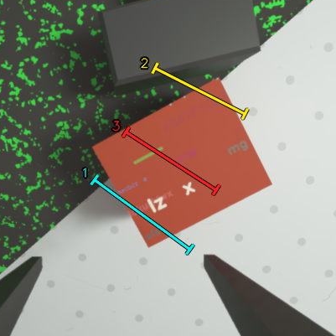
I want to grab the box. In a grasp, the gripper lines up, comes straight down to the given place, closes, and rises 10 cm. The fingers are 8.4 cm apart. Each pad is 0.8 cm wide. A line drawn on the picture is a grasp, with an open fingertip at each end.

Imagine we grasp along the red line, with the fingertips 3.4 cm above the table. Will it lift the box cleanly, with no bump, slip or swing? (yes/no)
no
